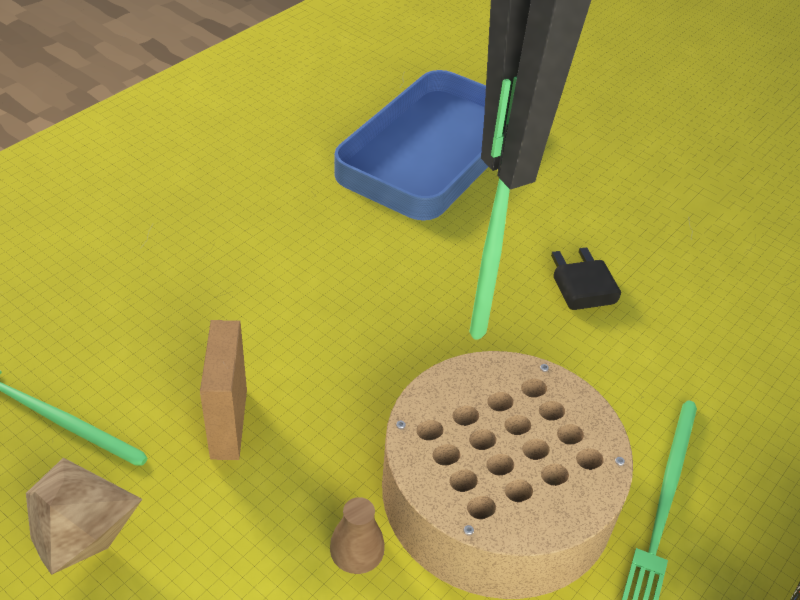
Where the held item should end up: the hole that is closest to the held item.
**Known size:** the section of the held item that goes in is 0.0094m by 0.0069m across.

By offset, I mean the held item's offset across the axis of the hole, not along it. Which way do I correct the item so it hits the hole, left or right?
right

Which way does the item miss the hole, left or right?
left

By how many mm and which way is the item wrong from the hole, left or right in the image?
1 mm left
